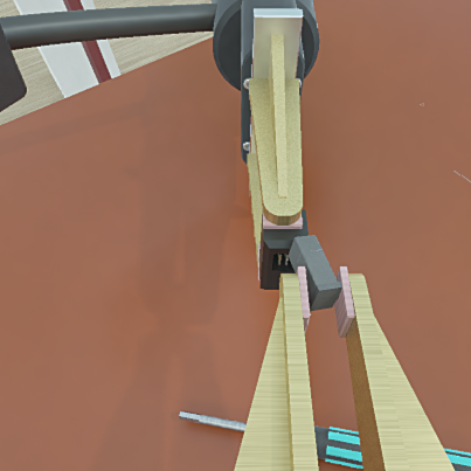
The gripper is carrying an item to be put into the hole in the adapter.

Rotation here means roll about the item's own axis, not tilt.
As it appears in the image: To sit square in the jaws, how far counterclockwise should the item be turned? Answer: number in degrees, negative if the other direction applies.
8
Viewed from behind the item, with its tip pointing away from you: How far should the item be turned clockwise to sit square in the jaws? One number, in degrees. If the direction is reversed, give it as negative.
-8
